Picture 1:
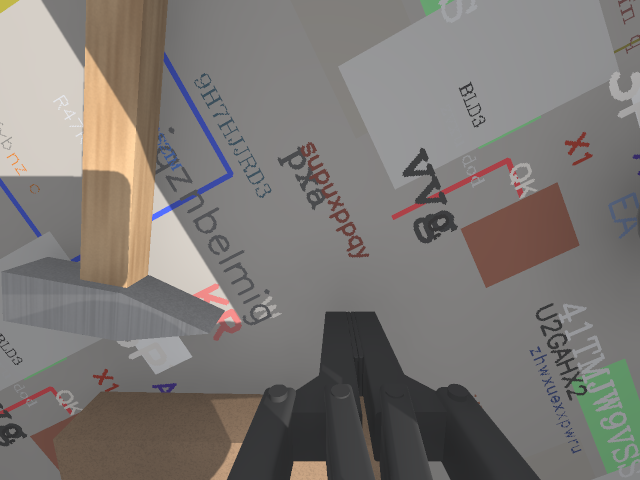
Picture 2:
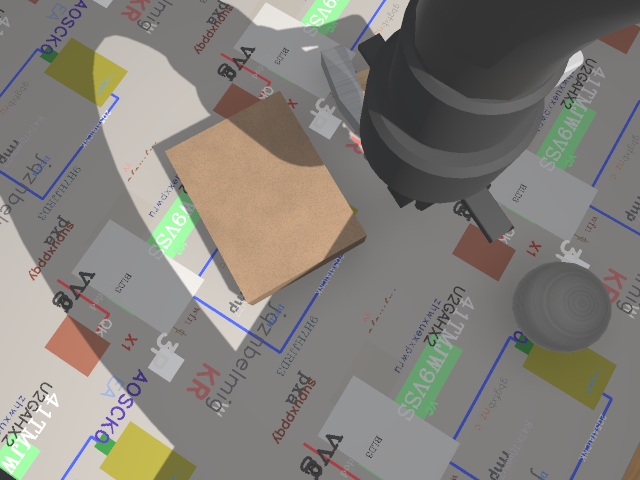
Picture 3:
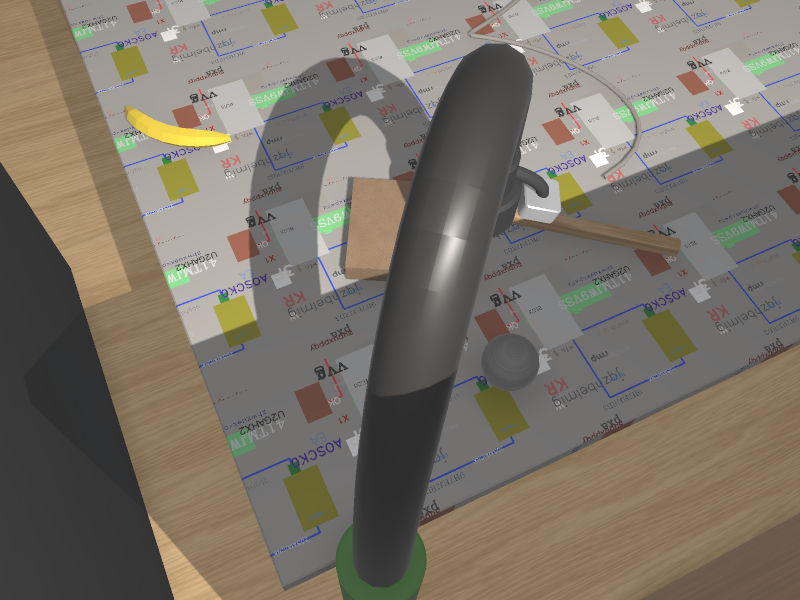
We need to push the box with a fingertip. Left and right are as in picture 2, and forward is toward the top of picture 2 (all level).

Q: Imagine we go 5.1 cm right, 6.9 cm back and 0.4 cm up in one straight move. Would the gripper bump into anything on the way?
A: No
